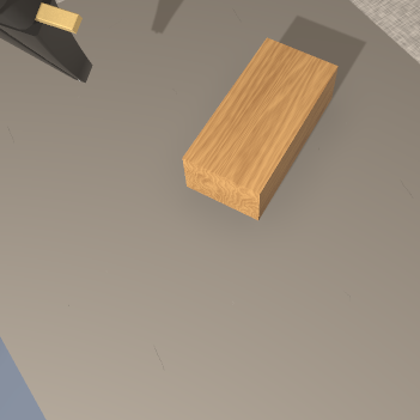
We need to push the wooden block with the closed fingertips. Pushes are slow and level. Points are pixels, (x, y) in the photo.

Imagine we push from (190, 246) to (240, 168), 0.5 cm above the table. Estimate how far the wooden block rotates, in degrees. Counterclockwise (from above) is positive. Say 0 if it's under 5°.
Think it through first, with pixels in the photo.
In the photo, it goes mostly up.
The center of mass is at (262, 125). Projected to the push's height, it's at (262, 137).
The push's line passes through the center of mass.
Pushing up, through the center of mass, slides it with almost no turn.
Answer: 0
